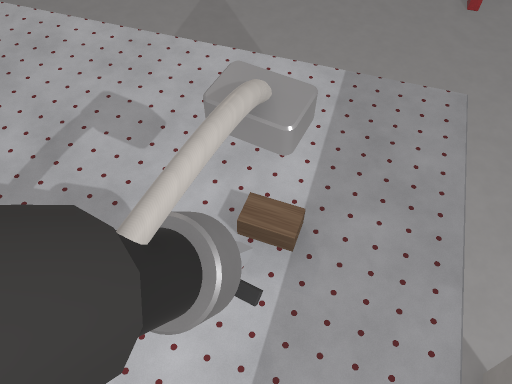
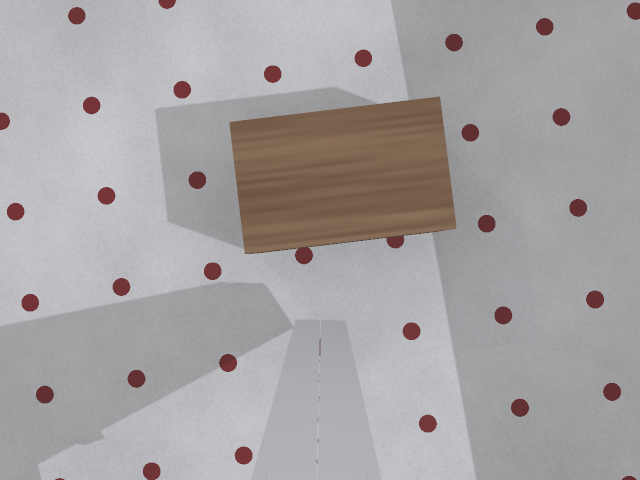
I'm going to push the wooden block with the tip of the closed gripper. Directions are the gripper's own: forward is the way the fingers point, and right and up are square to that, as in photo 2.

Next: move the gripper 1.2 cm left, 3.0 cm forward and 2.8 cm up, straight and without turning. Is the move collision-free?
No.

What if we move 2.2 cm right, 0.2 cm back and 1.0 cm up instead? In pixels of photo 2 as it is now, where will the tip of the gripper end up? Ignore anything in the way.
(414, 309)

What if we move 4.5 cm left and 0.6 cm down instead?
(147, 343)
